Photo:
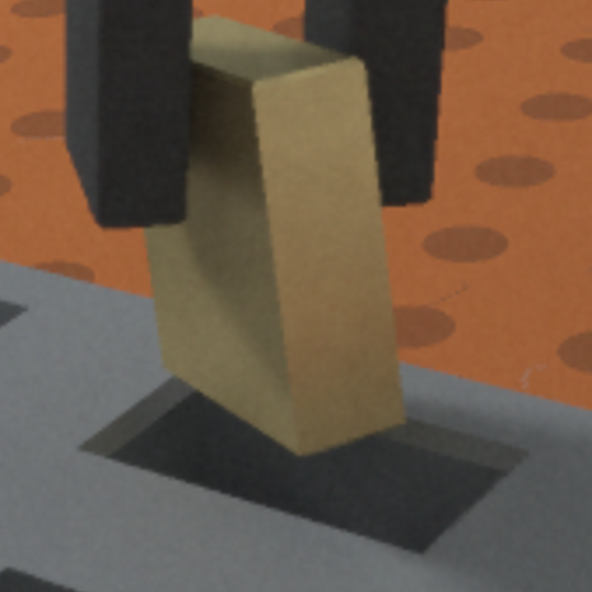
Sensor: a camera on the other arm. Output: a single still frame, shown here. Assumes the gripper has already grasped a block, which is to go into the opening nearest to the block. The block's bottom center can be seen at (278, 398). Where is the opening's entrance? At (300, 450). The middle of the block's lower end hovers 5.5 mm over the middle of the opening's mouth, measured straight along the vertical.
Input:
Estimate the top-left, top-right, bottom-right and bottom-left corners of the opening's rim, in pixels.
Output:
(101, 445), (198, 371), (505, 455), (418, 540)
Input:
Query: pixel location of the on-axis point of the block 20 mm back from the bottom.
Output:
(255, 219)
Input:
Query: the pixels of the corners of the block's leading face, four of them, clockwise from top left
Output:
(170, 372), (258, 347), (398, 427), (302, 457)
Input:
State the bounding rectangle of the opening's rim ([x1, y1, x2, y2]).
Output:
[101, 371, 505, 540]
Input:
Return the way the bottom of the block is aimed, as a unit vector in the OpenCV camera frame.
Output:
[0.13, 0.96, 0.24]
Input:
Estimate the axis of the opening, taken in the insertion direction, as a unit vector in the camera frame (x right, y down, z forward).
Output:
[0.07, 0.92, 0.37]
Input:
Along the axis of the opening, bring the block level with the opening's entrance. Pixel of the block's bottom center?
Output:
(281, 444)
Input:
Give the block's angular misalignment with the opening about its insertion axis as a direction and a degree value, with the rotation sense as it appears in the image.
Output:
clockwise 29.5 deg
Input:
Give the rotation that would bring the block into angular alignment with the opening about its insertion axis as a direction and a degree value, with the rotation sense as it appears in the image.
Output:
anticlockwise 29.5 deg
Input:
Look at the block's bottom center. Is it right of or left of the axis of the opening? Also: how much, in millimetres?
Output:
2.0 mm left
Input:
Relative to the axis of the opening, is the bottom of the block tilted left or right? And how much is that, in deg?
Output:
3.8° right
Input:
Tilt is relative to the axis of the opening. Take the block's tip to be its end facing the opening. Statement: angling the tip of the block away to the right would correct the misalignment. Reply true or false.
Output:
false
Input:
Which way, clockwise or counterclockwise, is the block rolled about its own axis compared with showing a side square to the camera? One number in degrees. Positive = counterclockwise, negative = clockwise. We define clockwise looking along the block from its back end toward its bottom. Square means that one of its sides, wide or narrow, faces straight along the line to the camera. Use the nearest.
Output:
24.7
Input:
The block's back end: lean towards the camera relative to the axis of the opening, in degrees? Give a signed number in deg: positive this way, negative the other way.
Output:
-7.7
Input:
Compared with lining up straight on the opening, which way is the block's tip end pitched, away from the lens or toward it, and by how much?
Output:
Toward the lens, 7.7°
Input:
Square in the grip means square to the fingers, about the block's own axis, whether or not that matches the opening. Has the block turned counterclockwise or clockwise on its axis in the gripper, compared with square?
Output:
Counterclockwise
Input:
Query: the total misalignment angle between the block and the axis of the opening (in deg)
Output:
8.6
